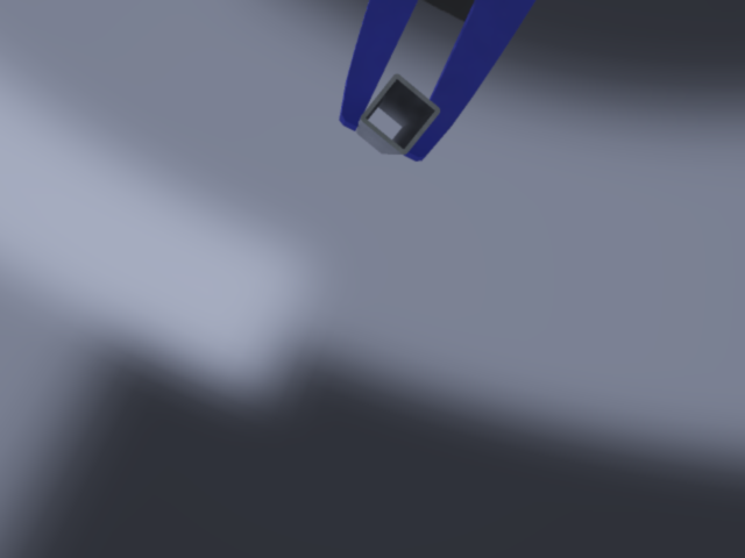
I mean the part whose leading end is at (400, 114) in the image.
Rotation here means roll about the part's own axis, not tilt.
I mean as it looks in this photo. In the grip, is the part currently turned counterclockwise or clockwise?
Clockwise
